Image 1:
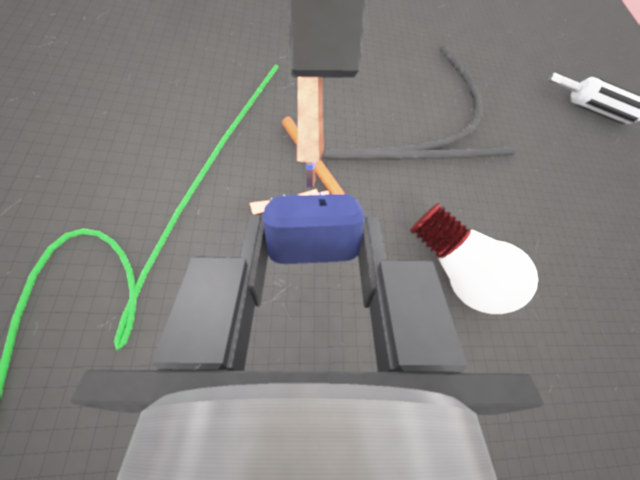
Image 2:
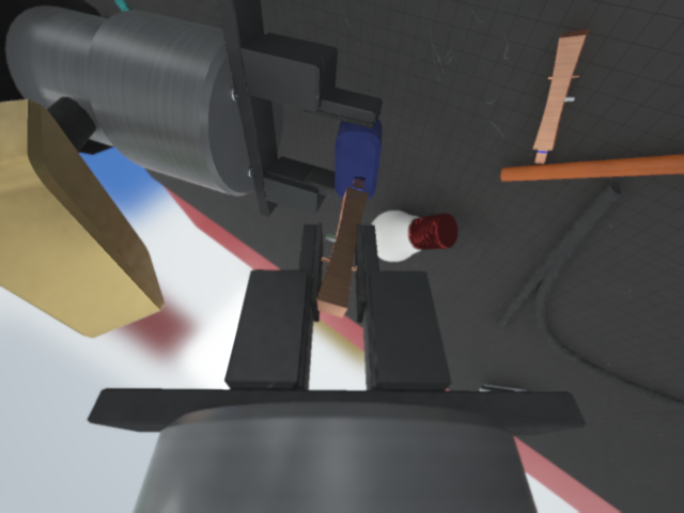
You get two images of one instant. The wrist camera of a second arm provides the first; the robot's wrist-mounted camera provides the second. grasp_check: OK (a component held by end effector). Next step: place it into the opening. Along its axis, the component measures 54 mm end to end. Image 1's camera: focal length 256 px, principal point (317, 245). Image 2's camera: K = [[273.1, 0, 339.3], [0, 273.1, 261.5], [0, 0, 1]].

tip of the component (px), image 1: (311, 184)
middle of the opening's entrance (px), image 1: (322, 202)
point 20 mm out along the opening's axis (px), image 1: (324, 134)
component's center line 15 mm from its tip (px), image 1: (310, 131)
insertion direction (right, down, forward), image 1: [-0.01, 0.78, 0.63]
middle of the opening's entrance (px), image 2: (359, 179)
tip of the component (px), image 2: (359, 181)
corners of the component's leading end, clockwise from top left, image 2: (354, 177), (365, 181), (363, 184), (353, 181)
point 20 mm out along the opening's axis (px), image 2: (355, 213)
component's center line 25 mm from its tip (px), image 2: (348, 228)
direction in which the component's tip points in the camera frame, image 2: [0.18, -0.78, 0.60]
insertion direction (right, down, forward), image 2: [0.11, -0.79, 0.61]
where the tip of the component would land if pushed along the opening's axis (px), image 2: (360, 171)
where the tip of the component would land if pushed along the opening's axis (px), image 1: (311, 202)
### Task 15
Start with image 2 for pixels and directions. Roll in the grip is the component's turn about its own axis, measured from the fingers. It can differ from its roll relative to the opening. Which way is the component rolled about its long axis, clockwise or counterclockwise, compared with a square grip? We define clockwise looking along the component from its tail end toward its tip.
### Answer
clockwise
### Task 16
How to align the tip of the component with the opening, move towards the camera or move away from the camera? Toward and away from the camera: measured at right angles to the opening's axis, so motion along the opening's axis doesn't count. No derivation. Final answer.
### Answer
away
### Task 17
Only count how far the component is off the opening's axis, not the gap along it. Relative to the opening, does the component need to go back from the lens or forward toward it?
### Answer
Back from the lens, 3.6 mm.
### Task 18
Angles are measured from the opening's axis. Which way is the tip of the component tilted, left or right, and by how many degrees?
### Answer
Right, 4 degrees
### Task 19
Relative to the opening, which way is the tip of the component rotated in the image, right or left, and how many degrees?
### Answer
Right, 4 degrees
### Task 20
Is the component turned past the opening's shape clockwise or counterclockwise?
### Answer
clockwise
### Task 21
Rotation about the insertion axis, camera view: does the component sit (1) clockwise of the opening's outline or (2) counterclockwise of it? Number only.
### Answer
1
